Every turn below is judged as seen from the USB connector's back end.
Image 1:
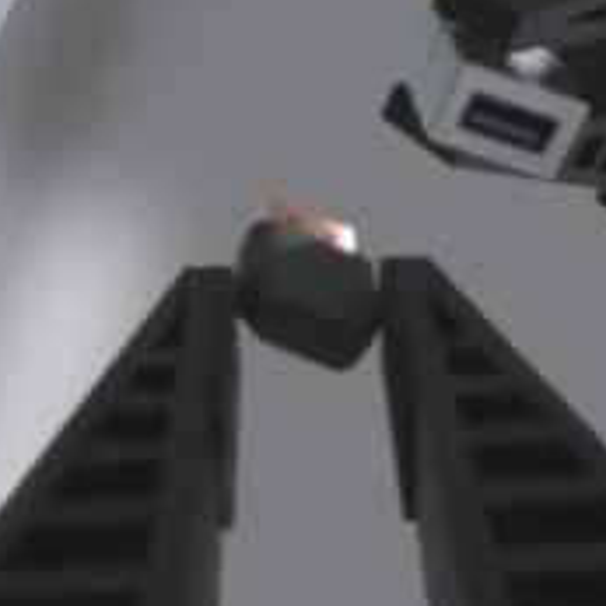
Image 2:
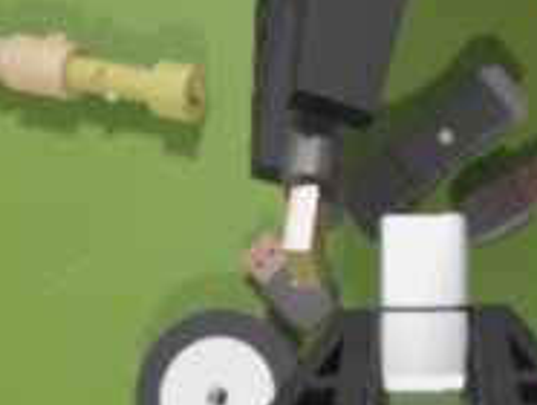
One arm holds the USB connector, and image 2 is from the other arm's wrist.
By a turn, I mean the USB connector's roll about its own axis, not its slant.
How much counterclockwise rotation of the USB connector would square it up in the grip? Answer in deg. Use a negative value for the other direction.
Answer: 27

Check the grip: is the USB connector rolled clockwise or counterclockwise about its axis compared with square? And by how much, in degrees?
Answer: 27° clockwise
